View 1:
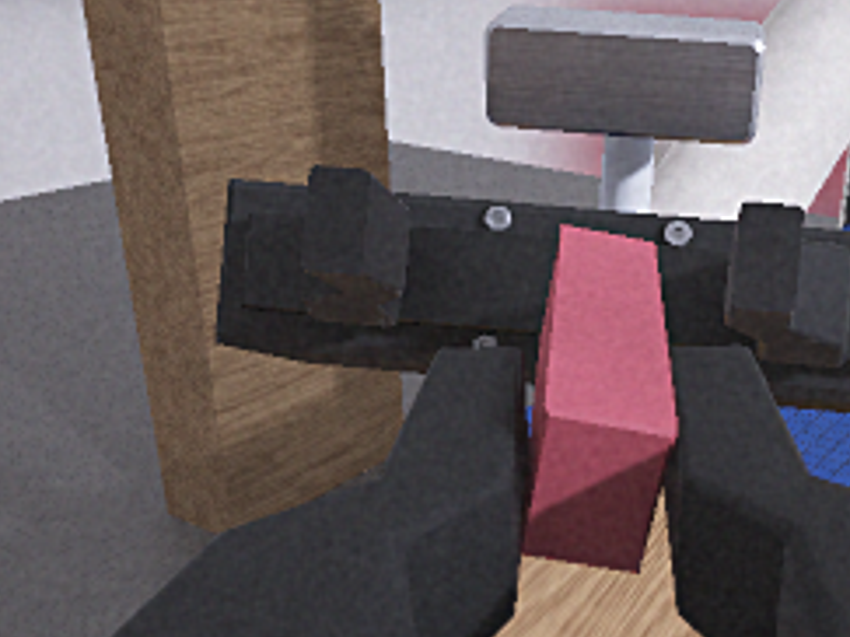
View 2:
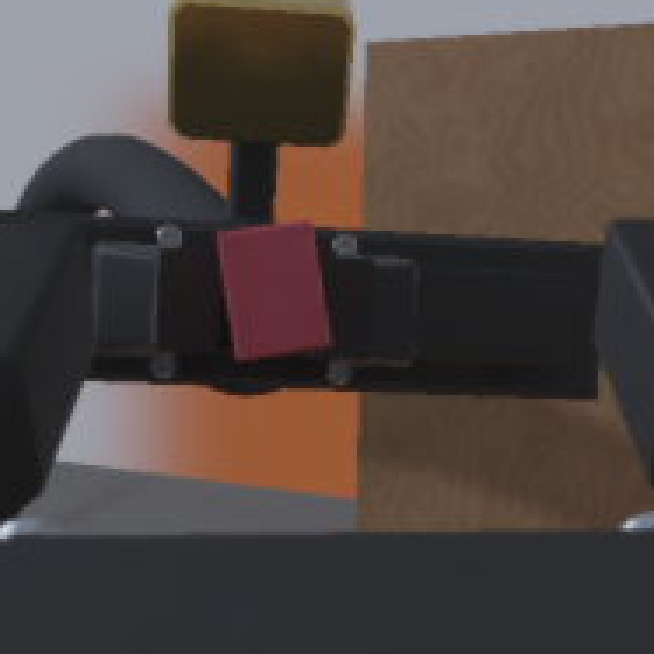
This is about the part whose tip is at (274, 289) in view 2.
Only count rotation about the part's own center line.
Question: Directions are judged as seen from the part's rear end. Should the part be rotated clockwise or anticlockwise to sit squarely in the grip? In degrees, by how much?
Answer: 11.7° anticlockwise
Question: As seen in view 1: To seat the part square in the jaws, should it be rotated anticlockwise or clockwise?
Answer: anticlockwise
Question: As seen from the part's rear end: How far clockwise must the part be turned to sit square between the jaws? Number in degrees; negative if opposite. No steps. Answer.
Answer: -11.7
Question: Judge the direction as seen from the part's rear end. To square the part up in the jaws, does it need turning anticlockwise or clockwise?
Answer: anticlockwise
